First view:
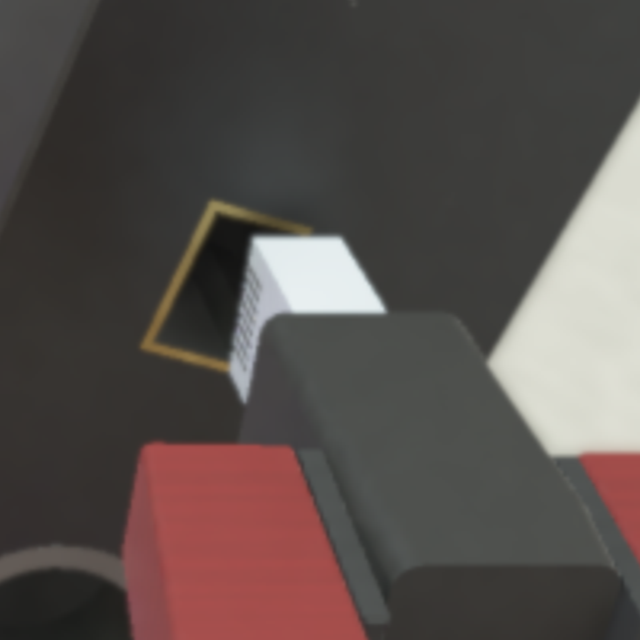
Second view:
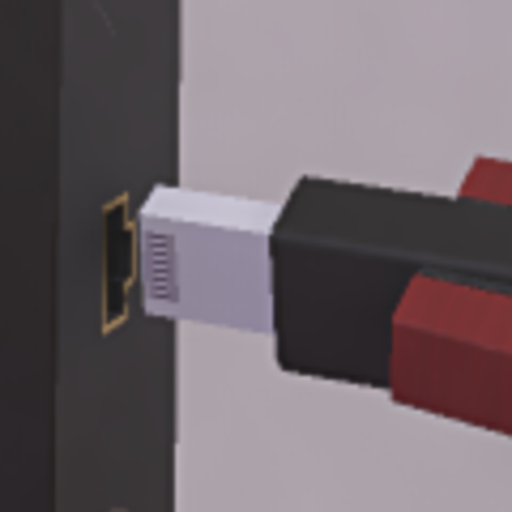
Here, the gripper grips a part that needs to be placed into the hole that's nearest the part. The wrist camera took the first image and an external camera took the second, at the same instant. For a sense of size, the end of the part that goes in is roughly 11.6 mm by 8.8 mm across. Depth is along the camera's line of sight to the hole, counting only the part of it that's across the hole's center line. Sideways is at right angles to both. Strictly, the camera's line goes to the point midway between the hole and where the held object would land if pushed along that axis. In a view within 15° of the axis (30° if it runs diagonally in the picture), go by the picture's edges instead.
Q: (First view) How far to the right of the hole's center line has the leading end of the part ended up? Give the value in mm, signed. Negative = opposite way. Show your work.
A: Tip at [283, 304], hole at [224, 289]
Gap along the axis ≈ 2.7 mm
Pushed straight in, it lands at [274, 287]
Its miss has a component of 44.2 px to the right
Scale that way ≈ 13.24 px/mm
Offset = 44.2 / 13.24 = 3.3 mm
=> 3.3

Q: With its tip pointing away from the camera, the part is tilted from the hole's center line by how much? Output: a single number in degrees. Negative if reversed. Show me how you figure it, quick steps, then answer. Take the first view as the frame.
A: Tip at [283, 304]
30 mm back along its center line: [408, 536]
If it were straight, that would be at [407, 532]
The difference has a component of 4.2 px further from the camera
At about 12.19 px/mm, that's 4.2 / 12.19 = 0.3 mm
Its rear end leans asin(0.3 / 30) = 1° that way, so its tip points nearer to the camera
=> -1

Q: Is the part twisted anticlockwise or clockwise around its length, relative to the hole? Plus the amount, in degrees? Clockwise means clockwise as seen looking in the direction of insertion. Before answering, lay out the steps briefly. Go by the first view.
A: Across its tip, its midline runs from [226, 303] to [339, 304]
Matched to the hole, that would run from [231, 290] to [334, 318]
So it's rolled about 16° anticlockwise
=> anticlockwise, 16°

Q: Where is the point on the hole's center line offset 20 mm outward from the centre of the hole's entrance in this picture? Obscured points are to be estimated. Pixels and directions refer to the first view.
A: [294, 427]

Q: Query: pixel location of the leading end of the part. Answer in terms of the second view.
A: [149, 248]

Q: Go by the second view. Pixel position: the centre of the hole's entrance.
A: [114, 263]

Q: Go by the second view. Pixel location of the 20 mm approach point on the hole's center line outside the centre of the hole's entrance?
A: [301, 292]

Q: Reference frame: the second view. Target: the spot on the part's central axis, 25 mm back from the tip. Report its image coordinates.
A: [384, 287]

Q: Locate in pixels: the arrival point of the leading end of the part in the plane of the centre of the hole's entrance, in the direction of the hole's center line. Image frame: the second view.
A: [125, 244]
